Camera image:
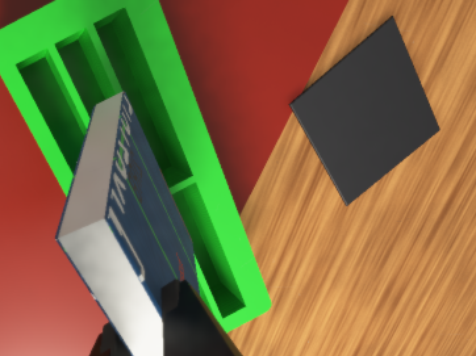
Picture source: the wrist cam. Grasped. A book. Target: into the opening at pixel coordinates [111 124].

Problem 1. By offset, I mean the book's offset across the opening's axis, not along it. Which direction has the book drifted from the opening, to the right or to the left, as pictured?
It has drifted to the right.

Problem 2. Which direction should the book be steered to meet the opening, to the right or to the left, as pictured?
It should be steered to the left.

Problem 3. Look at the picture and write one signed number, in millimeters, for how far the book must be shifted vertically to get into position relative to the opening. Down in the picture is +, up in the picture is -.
-22.0 mm

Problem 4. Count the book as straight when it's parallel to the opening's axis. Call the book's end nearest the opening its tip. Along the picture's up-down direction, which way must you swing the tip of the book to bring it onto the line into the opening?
Downward

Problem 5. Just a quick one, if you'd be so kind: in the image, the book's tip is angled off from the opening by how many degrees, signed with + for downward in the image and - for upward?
-15°

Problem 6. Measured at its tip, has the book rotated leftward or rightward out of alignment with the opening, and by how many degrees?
Rightward, 12°

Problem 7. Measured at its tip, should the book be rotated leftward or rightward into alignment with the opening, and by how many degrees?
Leftward, 12°

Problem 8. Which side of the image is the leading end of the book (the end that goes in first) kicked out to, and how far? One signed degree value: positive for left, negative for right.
-12°

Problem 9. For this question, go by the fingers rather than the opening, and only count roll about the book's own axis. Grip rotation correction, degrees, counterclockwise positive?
+14°
